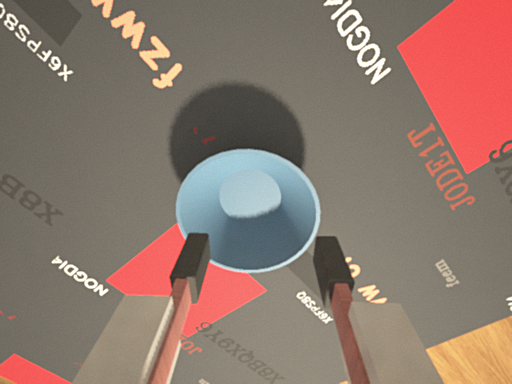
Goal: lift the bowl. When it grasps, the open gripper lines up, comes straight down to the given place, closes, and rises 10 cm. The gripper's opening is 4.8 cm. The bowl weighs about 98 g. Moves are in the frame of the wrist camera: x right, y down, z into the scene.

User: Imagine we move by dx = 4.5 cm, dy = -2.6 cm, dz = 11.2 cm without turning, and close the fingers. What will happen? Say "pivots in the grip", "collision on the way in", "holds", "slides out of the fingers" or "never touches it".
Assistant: pivots in the grip
